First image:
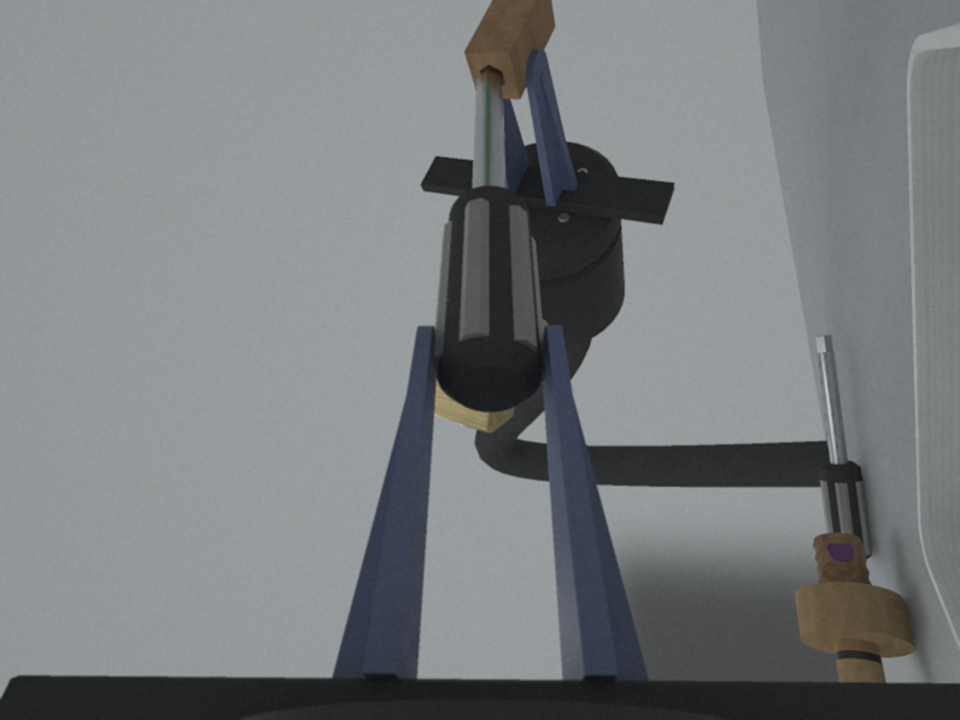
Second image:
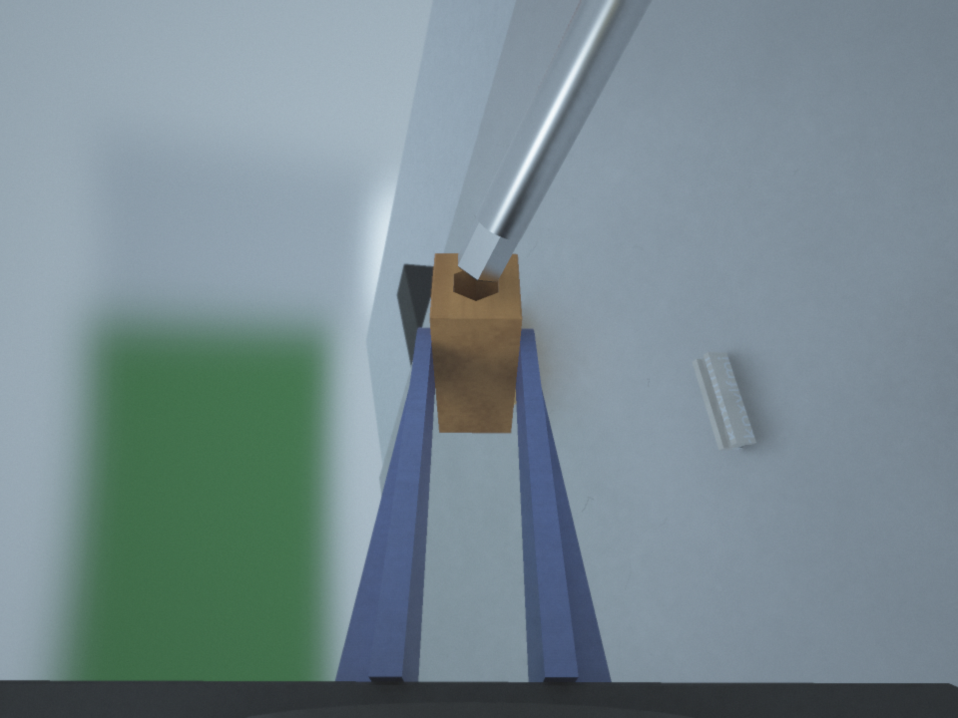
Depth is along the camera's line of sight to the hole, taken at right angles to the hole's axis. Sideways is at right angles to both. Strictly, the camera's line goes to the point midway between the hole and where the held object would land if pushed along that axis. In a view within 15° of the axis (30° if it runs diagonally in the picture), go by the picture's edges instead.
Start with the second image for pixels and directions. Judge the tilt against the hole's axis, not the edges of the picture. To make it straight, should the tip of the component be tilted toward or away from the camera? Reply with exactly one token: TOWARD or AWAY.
AWAY

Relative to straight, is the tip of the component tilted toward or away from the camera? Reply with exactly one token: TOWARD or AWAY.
TOWARD

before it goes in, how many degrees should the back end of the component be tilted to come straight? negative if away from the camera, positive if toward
+14°

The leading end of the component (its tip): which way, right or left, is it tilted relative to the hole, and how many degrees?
Left, 25°

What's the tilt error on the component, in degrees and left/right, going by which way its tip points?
25° left

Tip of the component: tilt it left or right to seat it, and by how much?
Right by 25°
